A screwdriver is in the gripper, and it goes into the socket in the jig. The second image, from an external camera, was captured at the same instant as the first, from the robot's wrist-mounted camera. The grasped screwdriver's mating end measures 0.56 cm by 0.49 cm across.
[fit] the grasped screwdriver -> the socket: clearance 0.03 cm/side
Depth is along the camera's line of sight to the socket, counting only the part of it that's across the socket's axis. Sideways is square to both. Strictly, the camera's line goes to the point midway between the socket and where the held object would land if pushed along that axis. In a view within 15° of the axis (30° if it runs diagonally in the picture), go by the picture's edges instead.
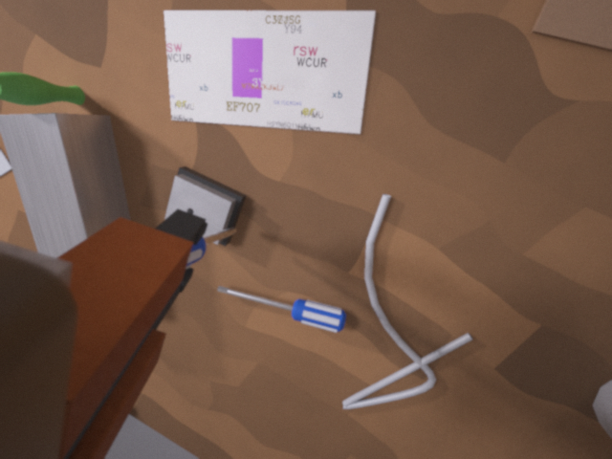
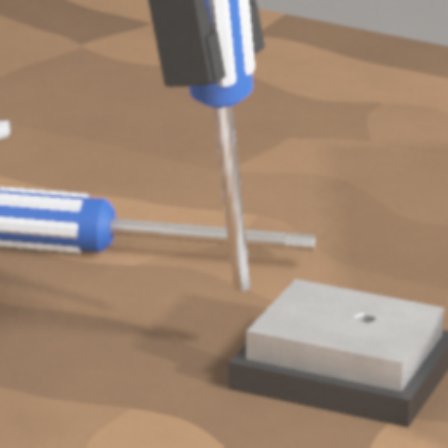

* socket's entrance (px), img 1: [190, 211]
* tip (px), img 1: [233, 230]
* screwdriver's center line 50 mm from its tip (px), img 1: [207, 239]
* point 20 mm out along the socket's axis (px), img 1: [175, 218]
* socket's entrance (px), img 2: [365, 318]
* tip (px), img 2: [241, 287]
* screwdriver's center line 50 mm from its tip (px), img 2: [228, 156]
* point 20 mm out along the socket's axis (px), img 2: [368, 259]
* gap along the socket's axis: 4.1 mm
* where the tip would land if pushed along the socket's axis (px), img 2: [241, 298]
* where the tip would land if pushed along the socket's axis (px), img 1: [235, 229]
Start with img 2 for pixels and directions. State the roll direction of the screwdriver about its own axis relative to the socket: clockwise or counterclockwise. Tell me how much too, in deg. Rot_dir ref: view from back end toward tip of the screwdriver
Can't tell exactly from this view: somewhere between 24° clockwise and 11° counterclockwise. A closer look or another angle would help.
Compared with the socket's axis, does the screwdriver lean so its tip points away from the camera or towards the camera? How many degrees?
away, 13°
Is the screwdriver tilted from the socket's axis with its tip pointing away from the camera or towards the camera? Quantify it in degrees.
away, 13°
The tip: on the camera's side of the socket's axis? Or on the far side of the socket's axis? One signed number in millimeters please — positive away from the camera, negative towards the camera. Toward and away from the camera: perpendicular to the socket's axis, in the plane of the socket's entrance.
10.8
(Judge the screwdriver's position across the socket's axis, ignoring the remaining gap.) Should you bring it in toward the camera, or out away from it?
In toward the camera
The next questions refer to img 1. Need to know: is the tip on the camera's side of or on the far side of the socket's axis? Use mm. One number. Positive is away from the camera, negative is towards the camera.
-27.0
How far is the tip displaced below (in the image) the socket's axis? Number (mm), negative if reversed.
30.5
